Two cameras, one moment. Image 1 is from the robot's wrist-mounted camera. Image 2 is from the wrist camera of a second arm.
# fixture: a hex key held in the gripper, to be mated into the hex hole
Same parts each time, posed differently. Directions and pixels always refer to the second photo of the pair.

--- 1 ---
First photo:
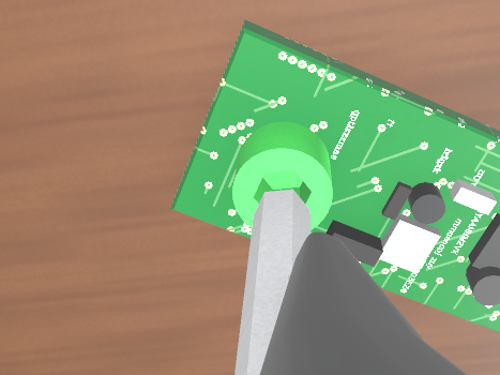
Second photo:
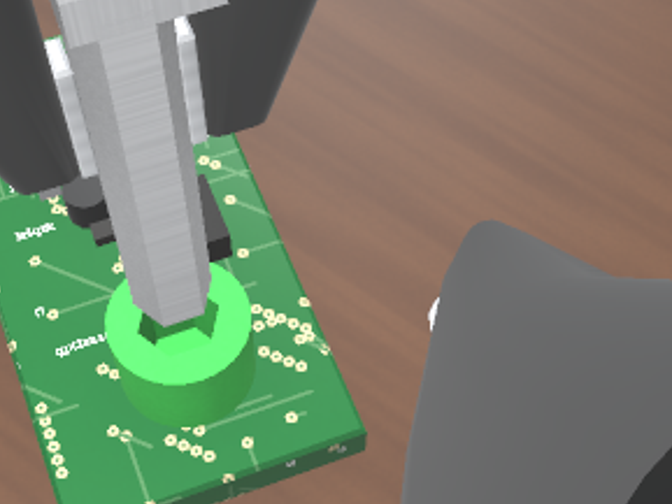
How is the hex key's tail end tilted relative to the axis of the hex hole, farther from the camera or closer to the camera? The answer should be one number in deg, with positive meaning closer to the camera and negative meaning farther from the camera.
0

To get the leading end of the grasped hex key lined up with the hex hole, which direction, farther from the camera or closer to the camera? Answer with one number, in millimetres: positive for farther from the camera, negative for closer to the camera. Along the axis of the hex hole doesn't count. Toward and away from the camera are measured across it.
0.0

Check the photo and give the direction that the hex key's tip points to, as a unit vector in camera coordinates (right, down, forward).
[-0.01, 0.44, 0.90]

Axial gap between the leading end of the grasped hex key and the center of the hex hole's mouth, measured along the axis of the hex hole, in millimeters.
5.8 mm

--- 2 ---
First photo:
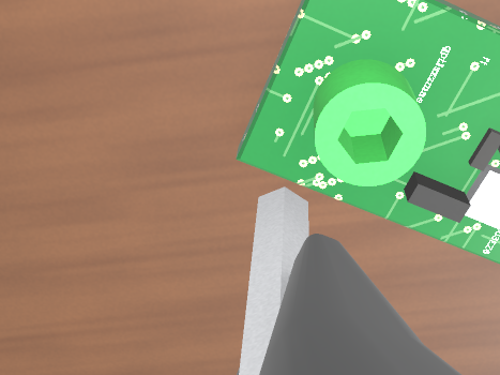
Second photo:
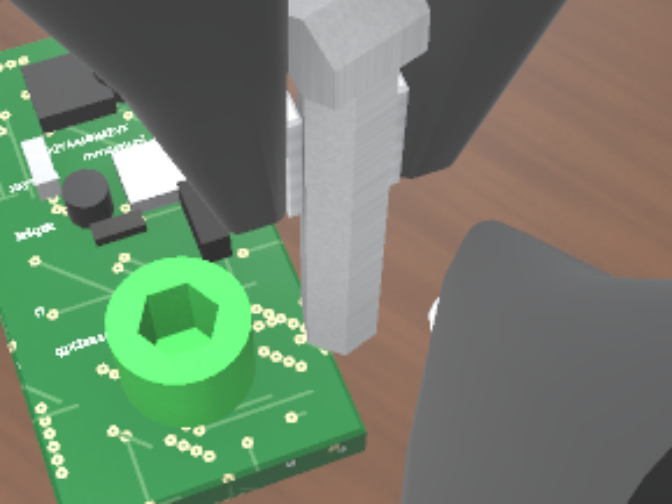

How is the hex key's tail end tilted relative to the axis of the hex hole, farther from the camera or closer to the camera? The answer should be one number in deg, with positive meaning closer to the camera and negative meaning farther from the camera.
0

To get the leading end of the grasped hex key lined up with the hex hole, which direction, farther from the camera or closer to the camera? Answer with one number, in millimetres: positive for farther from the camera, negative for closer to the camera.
2.4

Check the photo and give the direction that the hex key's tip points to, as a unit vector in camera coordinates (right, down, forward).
[-0.01, 0.44, 0.90]

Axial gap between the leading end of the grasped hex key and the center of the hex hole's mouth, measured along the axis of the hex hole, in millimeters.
0.2 mm

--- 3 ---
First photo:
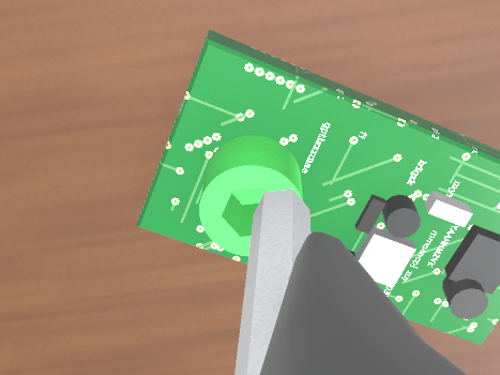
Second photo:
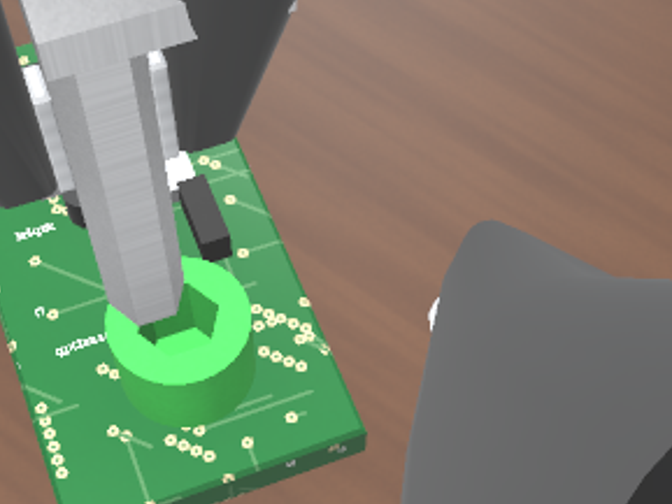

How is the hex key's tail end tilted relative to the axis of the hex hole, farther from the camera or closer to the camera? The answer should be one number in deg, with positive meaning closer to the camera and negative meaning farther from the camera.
2

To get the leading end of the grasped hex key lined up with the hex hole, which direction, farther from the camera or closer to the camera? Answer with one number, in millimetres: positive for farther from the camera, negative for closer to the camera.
-4.0

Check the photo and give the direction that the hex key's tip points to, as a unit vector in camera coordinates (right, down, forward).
[-0.03, 0.41, 0.91]

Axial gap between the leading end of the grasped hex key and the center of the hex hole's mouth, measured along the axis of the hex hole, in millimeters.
0.3 mm

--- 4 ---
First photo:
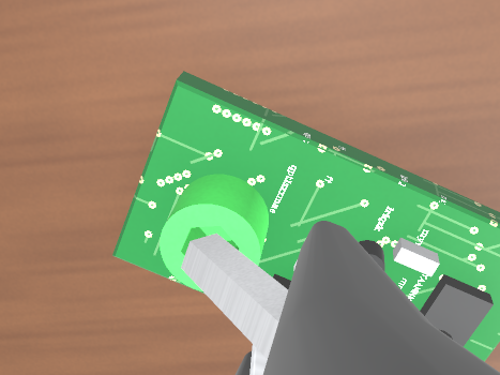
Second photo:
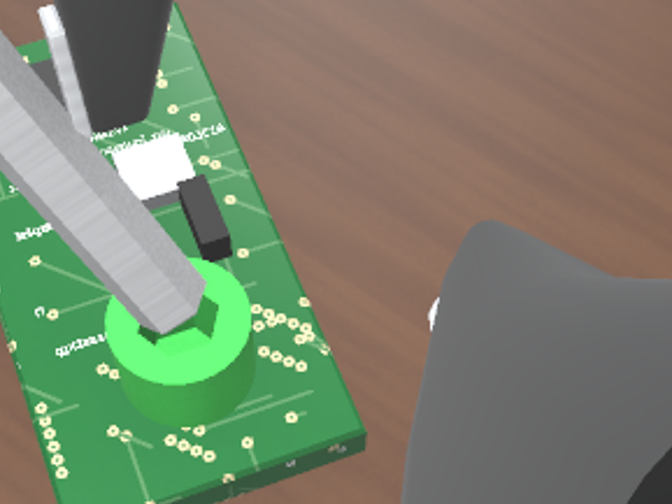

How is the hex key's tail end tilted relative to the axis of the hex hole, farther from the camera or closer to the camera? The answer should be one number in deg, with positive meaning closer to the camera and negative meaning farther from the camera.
-23

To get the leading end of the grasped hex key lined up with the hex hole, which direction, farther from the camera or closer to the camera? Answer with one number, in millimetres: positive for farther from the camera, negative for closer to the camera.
0.0

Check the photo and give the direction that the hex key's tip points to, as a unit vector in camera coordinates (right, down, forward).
[0.47, 0.60, 0.64]

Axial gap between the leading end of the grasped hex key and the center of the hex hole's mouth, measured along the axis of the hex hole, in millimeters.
2.8 mm
